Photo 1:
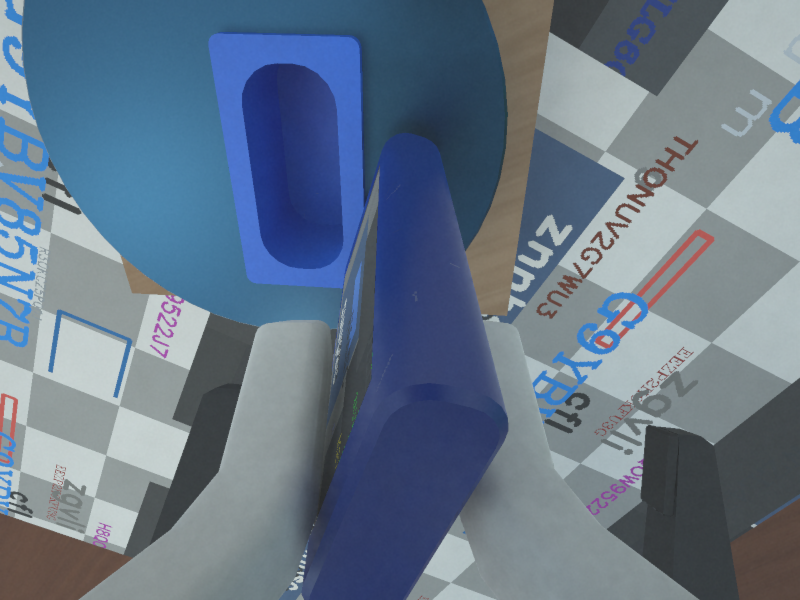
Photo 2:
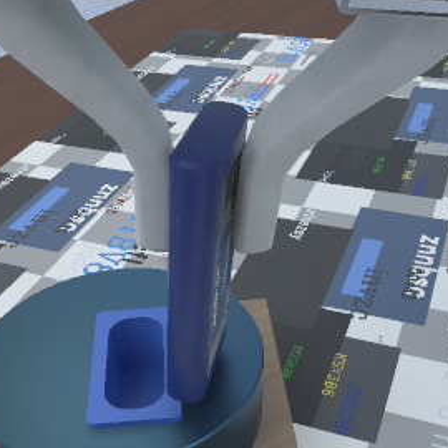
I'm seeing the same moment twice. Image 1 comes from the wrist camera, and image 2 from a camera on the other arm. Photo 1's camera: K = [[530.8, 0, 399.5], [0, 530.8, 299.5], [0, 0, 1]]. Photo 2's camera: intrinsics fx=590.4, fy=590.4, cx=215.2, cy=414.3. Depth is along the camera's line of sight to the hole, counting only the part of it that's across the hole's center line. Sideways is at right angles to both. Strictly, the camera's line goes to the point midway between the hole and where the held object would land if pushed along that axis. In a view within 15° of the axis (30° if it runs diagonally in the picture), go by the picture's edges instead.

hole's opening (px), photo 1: [295, 177]
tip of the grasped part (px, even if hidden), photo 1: [389, 219]
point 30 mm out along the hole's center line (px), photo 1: [230, 266]
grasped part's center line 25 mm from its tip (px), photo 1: [390, 303]
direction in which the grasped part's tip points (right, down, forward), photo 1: [-0.02, -0.55, 0.84]
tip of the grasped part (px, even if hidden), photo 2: [197, 362]
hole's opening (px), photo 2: [135, 359]
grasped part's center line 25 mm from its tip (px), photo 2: [202, 277]
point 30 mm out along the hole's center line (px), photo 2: [116, 257]
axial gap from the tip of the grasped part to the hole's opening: 2.3 mm
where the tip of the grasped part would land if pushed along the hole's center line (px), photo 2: [197, 369]
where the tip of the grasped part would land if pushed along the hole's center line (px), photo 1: [391, 213]
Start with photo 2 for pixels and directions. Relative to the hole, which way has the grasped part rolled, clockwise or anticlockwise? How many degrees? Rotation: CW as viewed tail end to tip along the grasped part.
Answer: 17° clockwise
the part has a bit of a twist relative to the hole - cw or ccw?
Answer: cw
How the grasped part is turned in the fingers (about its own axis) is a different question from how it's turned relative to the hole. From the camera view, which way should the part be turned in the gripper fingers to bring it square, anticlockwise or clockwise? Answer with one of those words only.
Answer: anticlockwise
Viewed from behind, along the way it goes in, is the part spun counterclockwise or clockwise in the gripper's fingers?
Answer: clockwise
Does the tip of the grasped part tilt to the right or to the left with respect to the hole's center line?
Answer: left
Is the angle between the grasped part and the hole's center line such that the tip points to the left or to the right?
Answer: left
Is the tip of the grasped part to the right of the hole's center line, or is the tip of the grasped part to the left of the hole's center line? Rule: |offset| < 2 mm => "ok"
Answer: right
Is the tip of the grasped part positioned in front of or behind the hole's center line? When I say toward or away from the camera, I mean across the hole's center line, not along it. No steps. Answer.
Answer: in front
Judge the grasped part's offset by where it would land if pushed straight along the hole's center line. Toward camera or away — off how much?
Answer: 6.7 mm toward the camera.
